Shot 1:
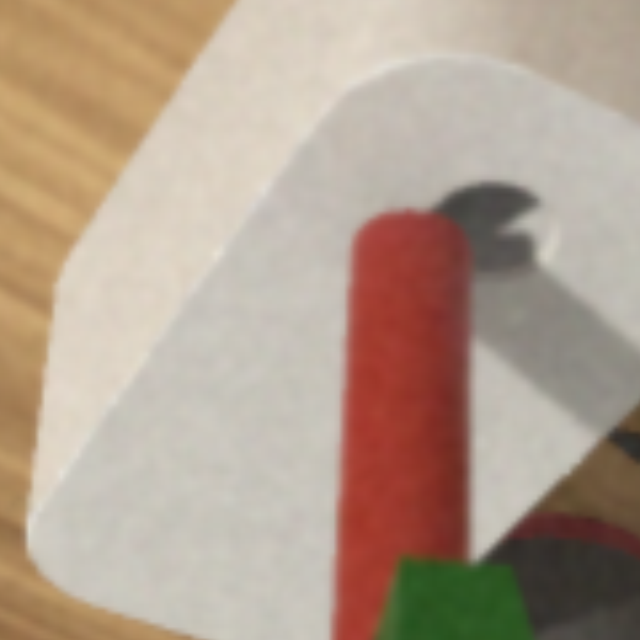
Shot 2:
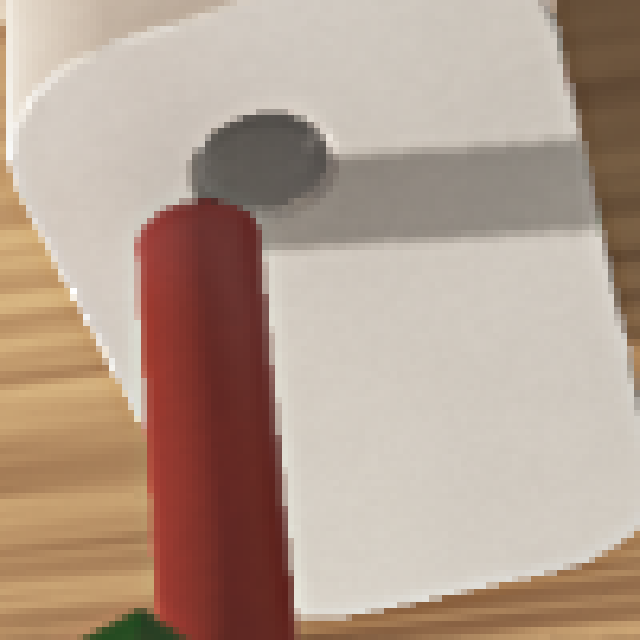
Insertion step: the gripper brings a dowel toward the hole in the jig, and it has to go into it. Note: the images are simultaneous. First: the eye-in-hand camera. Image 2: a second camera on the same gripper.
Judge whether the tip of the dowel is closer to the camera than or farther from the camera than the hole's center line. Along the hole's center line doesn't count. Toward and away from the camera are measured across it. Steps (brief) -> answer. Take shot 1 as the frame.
Shot 1: tip at (410, 246), hole at (490, 233)
Shot 2: tip at (198, 236), hole at (263, 168)
Let g be the gap along the axis, d the offset away from shot 1's camera, and s the offset to the right in shot 1
s ≈ -5.5 mm
In shot 1 it looks 0.5 mm out along the axis: 0.68 g + 0.73 d + 0.02 s = 0.5
In shot 2 it looks -4.7 mm across the axis (right is positive): 0.7 d + 0.71 s = -4.7
Solving: g = 2.1 mm, d = -1.1 mm
Final answer: closer
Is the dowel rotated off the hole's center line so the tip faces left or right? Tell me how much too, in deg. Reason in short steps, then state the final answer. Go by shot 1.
Tip at (410, 246)
20 mm back along its center line: (405, 472)
If it were straight, that would be at (415, 468)
The difference has a component of 11.2 px left
At about 16.2 px/mm, that's 11.2 / 16.2 = 0.7 mm
Its rear end leans asin(0.7 / 20) = 2° that way, so its tip points right
Final answer: 2 degrees right
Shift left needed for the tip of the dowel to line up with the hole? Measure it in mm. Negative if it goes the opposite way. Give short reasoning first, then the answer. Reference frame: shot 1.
Tip at (410, 246), hole at (490, 233)
Gap along the axis ≈ 2.1 mm
Pushed straight in, it lands at (410, 225)
Its miss has a component of 80.0 px left
Scale that way ≈ 14.59 px/mm
Offset = 80.0 / 14.59 = 5.5 mm
Final answer: -5.5
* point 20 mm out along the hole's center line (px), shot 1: (503, 451)
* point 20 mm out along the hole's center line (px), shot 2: (290, 411)
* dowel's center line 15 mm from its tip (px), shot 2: (211, 421)
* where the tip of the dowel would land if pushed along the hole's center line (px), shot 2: (195, 213)
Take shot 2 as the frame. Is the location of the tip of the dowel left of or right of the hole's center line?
left
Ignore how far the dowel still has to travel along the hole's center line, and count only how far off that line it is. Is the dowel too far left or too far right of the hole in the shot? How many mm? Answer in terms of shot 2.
Left, 4.6 mm
